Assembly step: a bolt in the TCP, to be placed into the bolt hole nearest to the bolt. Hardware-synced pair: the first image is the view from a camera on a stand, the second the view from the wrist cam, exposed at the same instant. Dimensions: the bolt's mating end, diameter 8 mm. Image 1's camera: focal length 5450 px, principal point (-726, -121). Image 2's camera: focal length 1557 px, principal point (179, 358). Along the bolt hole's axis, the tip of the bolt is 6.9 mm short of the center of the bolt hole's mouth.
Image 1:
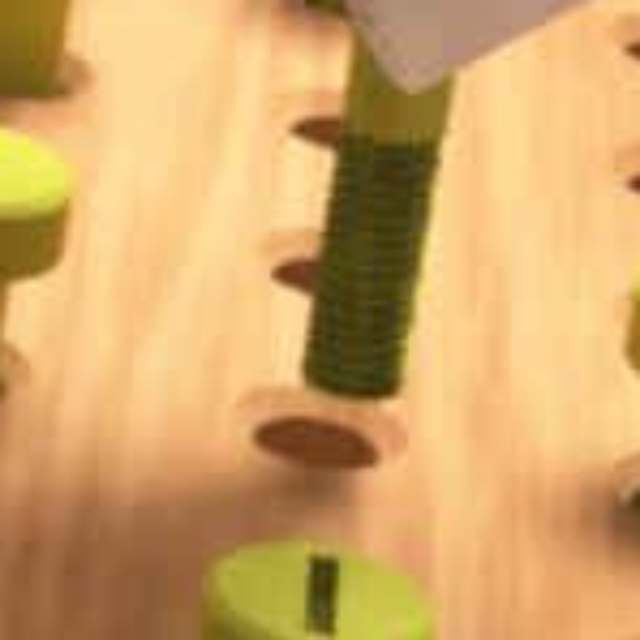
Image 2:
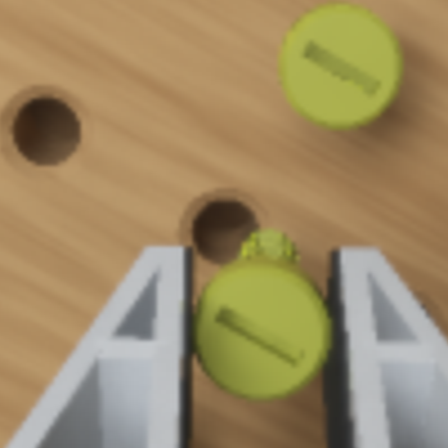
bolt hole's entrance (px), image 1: (319, 426)
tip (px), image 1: (351, 383)
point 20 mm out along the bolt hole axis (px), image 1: (361, 188)
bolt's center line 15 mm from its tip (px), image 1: (381, 196)
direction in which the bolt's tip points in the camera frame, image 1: [-0.08, 0.94, 0.33]
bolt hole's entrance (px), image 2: (225, 235)
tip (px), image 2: (269, 257)
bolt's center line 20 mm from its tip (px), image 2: (265, 291)
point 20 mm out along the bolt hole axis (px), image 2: (226, 268)
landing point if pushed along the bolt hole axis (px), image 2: (267, 246)
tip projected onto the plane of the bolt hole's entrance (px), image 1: (336, 465)
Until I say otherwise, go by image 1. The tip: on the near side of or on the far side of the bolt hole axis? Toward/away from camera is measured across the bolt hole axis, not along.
near side
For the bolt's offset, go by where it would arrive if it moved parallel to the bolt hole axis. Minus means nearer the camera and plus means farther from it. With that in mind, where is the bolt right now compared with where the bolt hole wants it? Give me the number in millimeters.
-5.7 mm
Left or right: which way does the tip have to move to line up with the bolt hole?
left
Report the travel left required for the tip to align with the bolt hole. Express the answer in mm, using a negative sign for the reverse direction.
1.7
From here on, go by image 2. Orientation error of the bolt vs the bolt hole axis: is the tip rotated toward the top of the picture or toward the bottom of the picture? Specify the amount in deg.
1° down
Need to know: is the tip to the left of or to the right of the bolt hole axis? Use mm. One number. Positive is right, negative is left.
5.8
